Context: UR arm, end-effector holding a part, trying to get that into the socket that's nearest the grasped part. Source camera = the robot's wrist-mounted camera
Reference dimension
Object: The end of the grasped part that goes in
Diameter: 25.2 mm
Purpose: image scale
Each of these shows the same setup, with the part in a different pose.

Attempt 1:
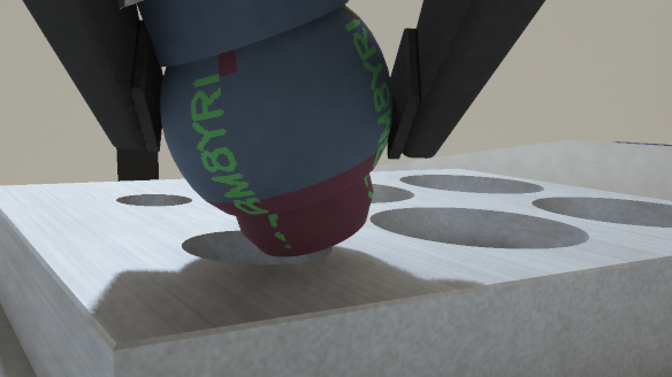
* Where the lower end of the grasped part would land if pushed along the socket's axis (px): (311, 250)
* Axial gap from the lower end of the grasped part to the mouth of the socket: 4 mm

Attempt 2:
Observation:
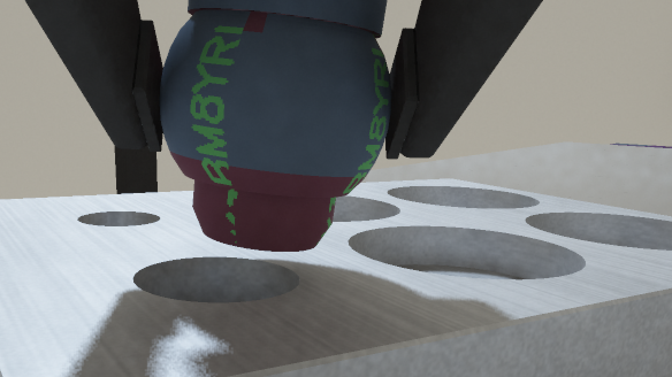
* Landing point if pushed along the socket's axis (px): (259, 267)
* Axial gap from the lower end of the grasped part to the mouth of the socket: 6 mm

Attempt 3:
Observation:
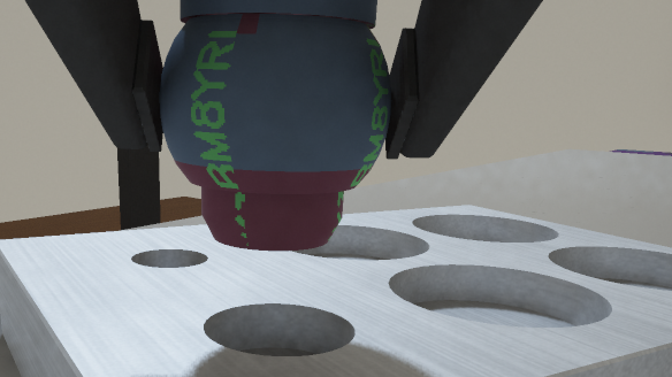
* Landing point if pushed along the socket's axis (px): (268, 326)
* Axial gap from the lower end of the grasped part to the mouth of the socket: 17 mm

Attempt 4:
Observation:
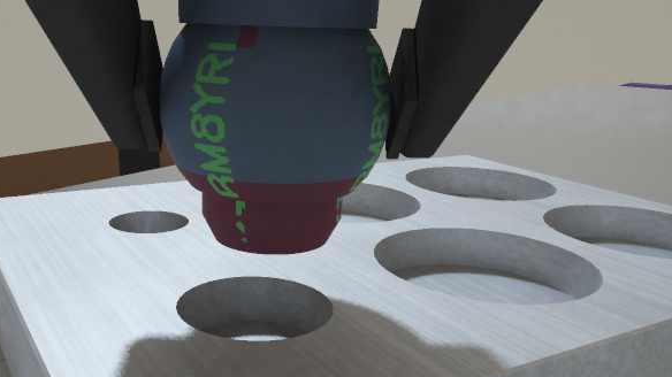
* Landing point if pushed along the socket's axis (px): (269, 292)
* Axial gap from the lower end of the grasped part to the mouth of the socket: 11 mm

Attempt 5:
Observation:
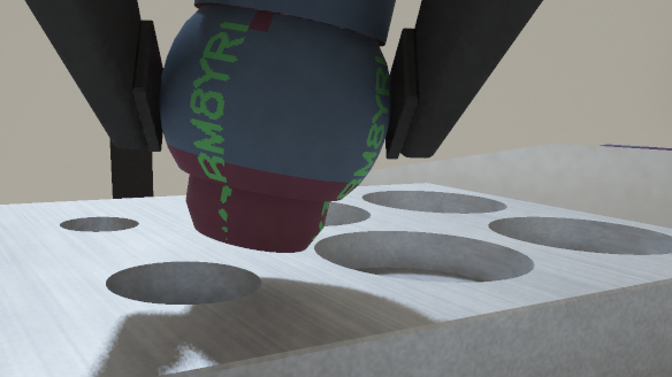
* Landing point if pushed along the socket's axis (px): (250, 282)
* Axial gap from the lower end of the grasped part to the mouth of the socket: 9 mm

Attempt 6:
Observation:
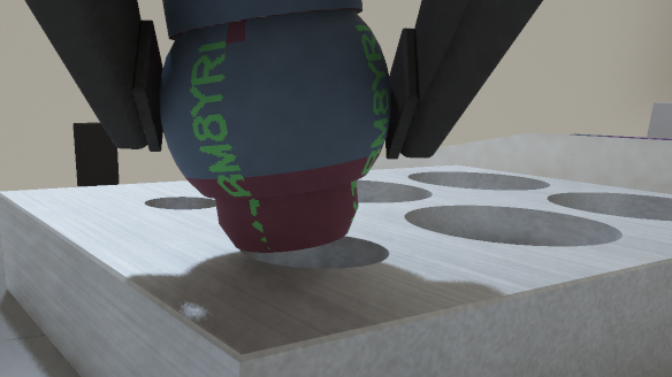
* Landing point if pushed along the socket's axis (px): (290, 255)
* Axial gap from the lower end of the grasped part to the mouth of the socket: 4 mm

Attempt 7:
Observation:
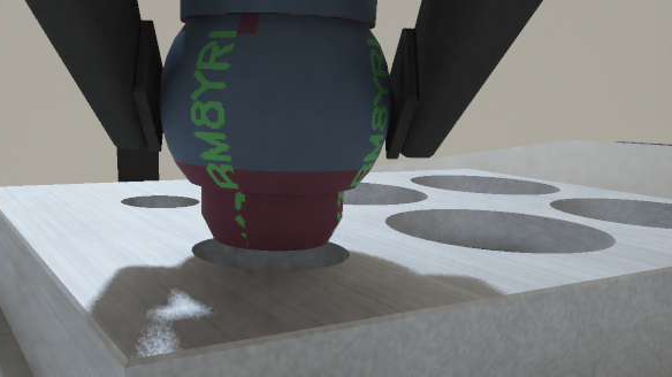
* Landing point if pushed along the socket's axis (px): (270, 250)
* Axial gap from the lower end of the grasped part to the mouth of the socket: 2 mm

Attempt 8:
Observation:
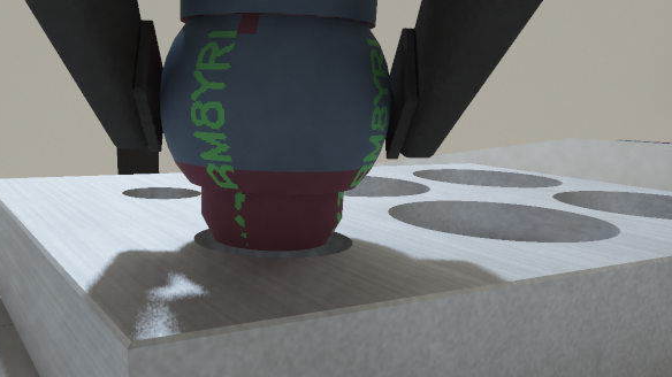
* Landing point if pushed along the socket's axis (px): (270, 238)
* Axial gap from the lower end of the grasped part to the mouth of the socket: 0 mm
